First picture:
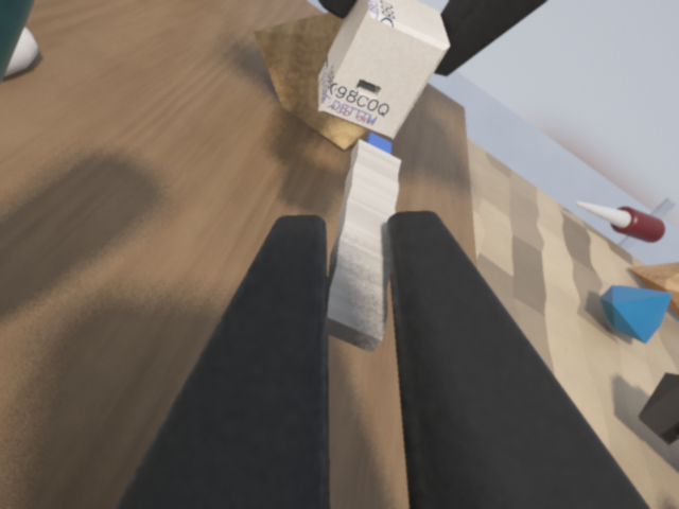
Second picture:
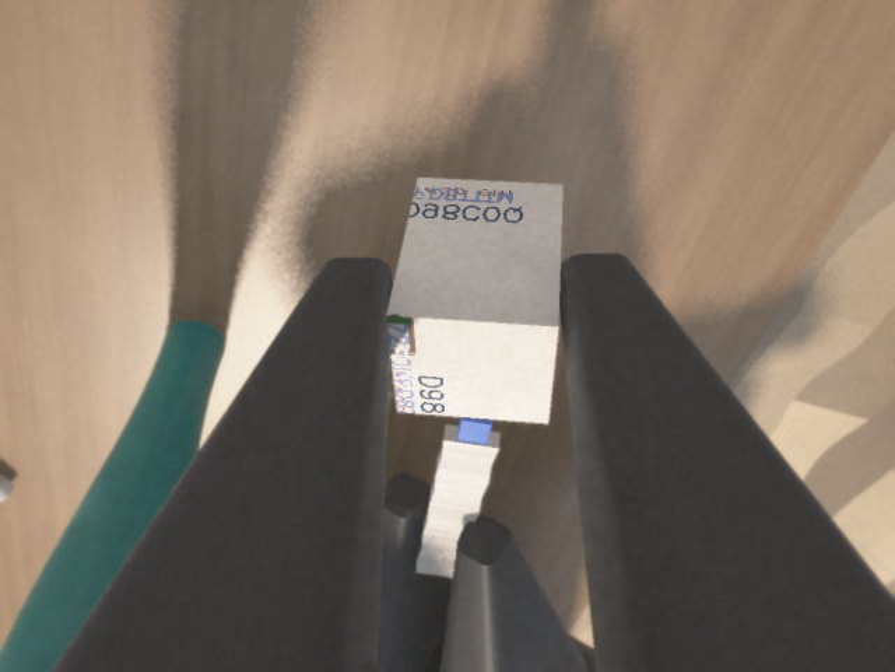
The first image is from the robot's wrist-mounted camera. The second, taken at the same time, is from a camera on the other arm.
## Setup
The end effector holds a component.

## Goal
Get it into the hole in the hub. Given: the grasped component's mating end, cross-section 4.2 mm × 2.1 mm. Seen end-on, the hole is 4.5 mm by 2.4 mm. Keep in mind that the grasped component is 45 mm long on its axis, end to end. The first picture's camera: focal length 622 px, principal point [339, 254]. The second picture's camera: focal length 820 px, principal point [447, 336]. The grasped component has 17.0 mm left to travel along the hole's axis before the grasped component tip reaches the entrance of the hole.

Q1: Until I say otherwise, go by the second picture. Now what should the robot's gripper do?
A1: Swing the component's back end 9° right, pivoting on its leading end. Move the component 1.1 mm left. Then push it straight in.
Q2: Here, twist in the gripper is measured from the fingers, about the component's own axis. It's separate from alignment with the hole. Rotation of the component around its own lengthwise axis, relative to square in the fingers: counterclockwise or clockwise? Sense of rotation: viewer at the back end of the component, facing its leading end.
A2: clockwise
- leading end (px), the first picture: [378, 142]
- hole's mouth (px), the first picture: [368, 89]
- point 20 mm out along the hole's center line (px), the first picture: [373, 150]
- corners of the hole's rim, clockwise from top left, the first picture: [360, 79], [381, 88], [375, 99], [354, 90]
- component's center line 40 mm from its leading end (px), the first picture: [354, 306]
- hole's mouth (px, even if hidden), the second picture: [468, 331]
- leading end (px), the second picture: [477, 416]
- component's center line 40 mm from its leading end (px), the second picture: [440, 555]
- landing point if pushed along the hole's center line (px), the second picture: [477, 331]
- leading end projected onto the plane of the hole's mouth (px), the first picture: [372, 91]
